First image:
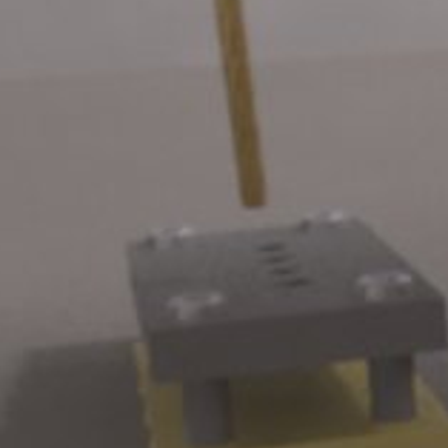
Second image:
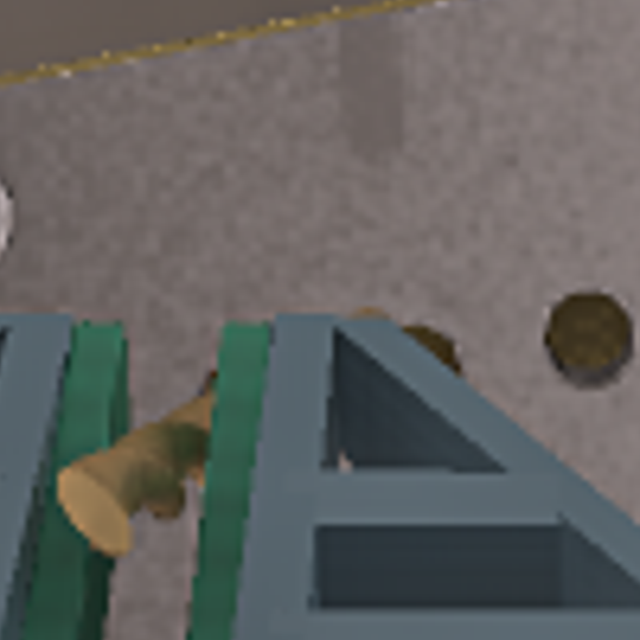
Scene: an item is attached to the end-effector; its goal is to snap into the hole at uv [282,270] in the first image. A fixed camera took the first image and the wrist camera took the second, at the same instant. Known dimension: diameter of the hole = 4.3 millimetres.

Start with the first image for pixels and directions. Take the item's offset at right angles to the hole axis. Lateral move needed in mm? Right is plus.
2 mm
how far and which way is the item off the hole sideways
2 mm left
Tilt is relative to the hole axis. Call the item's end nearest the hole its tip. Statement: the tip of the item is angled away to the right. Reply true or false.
true
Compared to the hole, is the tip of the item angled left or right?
Right.
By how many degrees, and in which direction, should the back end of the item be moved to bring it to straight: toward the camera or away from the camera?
6°, away from the camera
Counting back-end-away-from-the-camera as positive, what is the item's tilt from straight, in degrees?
-6 degrees
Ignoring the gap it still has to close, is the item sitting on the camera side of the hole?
Yes
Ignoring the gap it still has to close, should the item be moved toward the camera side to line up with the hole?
No
